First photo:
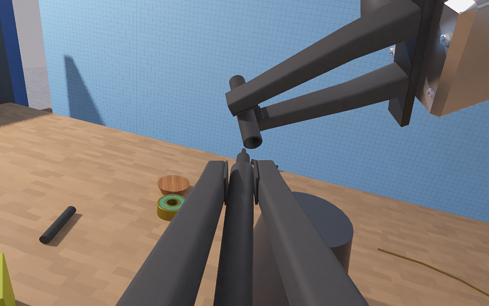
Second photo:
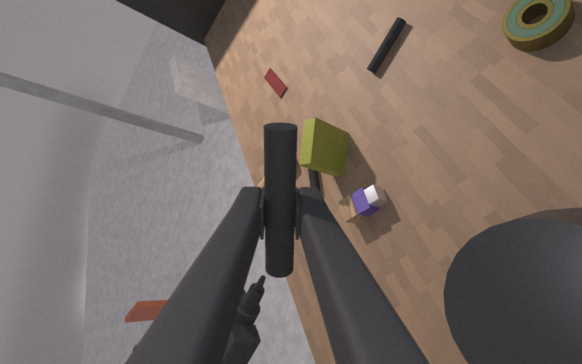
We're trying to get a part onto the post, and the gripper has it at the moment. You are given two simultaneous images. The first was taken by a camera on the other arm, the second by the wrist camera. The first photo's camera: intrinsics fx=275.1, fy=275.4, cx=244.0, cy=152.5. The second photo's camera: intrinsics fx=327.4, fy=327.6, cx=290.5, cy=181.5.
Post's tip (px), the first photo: (243, 149)
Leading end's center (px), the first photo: (253, 142)
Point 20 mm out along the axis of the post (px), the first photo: (245, 131)
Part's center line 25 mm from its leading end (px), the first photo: (245, 112)
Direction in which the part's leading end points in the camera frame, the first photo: [0.17, 0.76, -0.62]
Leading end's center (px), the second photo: (279, 269)
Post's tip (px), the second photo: (263, 277)
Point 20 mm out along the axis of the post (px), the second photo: (281, 241)
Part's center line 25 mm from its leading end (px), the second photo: (279, 211)
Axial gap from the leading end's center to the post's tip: 10 mm
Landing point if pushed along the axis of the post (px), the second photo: (270, 286)
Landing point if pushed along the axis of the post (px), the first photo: (252, 152)
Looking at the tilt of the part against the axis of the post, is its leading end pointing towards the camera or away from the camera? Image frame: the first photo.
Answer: Away
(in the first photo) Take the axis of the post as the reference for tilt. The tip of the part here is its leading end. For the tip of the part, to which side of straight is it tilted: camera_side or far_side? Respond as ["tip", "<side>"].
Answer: ["tip", "far_side"]
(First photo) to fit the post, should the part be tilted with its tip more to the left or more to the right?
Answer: left
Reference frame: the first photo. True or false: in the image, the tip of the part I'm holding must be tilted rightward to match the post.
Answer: False
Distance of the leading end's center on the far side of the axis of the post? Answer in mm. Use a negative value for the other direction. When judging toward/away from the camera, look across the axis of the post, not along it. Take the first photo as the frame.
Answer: 1
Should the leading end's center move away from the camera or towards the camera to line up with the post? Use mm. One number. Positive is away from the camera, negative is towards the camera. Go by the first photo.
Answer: -1
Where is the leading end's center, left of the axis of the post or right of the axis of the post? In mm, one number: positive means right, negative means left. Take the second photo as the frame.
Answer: 4
